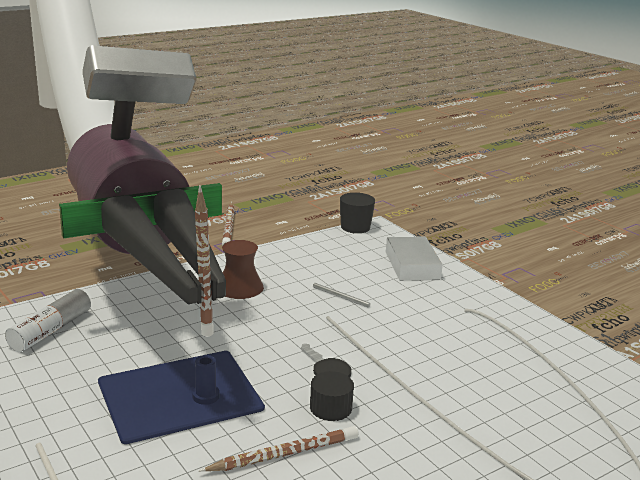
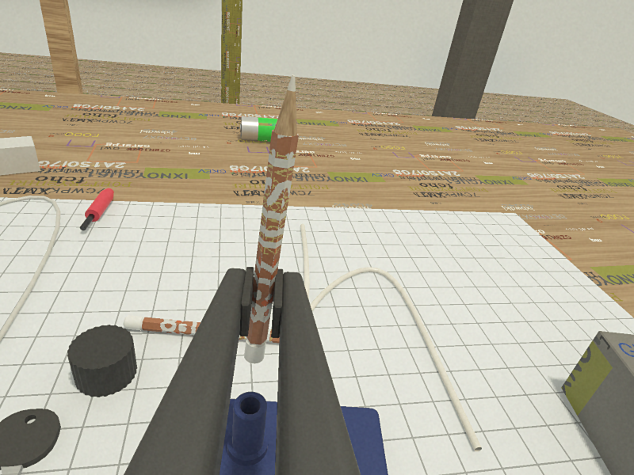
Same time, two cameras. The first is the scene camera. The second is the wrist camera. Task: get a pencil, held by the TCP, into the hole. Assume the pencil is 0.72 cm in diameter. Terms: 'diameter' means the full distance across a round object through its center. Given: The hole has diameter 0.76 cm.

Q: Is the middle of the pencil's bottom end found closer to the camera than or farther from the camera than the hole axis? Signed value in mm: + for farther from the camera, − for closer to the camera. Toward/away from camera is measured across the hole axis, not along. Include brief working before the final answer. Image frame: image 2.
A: Image 2: leading end at (253, 358), hole at (250, 404)
Image 1: leading end at (207, 334), hole at (205, 360)
Let g be the gap along the axis, d the offset away from image 2's camera, and s the offset to the right in image 2
s ≈ 0.1 mm
In image 2 it looks 15.7 mm out along the axis: 0.59 g + 0.81 d = 15.7
In image 1 it looks 15.3 mm out along the axis: 0.83 g - 0.52 d - 0.2 s = 15.3
Solving: g = 21.0 mm, d = 4.1 mm
So: 4.1

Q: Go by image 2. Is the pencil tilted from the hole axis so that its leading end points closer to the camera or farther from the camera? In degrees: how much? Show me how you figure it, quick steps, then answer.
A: Leading end at (253, 358)
50 mm back along its center line: (270, 238)
If it were straight, that would be at (261, 241)
The difference has a component of 4.1 px farther from the camera
At about 1.81 px/mm, that's 4.1 / 1.81 = 2.3 mm
Its back end leans asin(2.3 / 50) = 3° that way, so its leading end points closer to the camera
So: 3° closer

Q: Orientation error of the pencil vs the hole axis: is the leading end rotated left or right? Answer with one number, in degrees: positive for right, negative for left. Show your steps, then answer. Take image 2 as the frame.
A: Leading end at (253, 358)
50 mm back along its center line: (270, 238)
If it were straight, that would be at (261, 241)
The difference has a component of 8.7 px right
At about 3.36 px/mm, that's 8.7 / 3.36 = 2.6 mm
Its back end leans asin(2.6 / 50) = 3° that way, so its leading end points left
So: -3

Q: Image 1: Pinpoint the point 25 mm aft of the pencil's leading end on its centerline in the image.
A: (205, 298)

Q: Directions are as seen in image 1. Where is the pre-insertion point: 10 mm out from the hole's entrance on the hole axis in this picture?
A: (205, 346)

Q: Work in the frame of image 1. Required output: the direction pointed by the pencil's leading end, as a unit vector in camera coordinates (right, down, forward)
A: [-0.02, 0.87, 0.49]

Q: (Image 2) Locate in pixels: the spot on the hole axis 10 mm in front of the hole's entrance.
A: (251, 387)

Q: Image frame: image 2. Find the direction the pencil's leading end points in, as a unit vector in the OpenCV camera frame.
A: [-0.17, 0.86, 0.48]

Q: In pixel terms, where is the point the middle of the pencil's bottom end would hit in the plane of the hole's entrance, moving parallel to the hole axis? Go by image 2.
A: (251, 395)

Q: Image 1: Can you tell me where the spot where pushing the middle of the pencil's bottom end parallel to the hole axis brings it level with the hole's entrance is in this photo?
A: (207, 363)

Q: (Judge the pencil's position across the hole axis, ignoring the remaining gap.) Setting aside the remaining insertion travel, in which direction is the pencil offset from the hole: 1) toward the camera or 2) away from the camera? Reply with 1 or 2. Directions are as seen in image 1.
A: 1

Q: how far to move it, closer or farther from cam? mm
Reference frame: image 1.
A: farther, 3.9 mm
